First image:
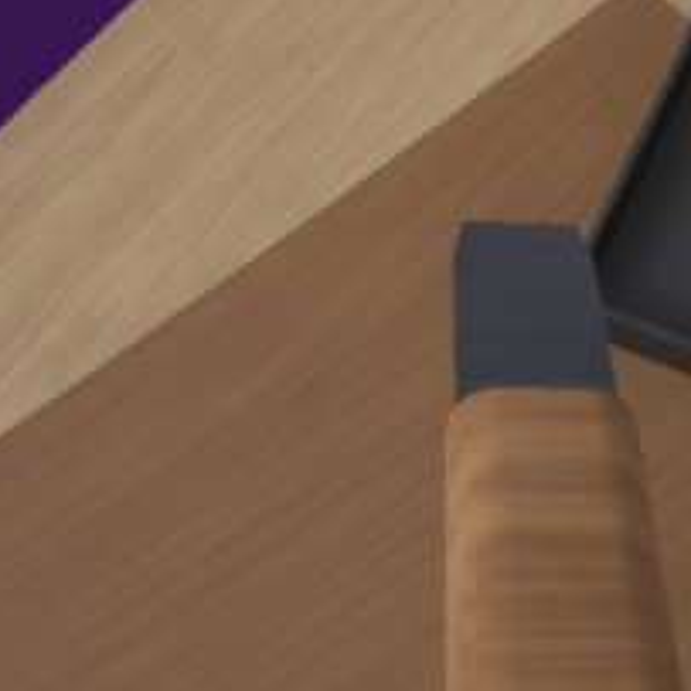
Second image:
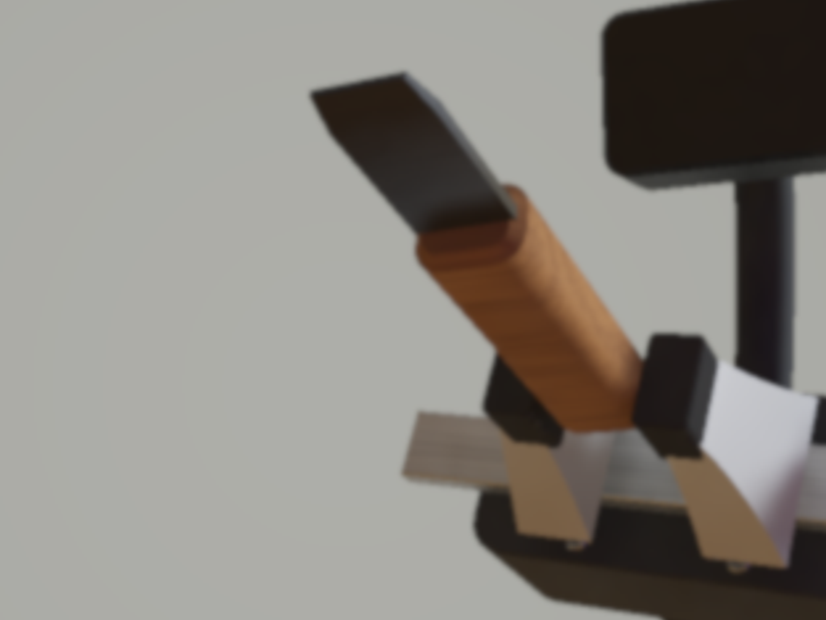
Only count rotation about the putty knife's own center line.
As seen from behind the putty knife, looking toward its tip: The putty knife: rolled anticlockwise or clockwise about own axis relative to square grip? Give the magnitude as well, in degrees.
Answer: clockwise, 10°
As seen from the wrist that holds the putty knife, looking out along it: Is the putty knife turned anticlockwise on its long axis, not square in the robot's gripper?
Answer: no
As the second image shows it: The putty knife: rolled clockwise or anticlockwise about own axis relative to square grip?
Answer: anticlockwise
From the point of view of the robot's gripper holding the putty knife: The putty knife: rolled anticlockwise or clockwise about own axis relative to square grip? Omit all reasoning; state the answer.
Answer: clockwise
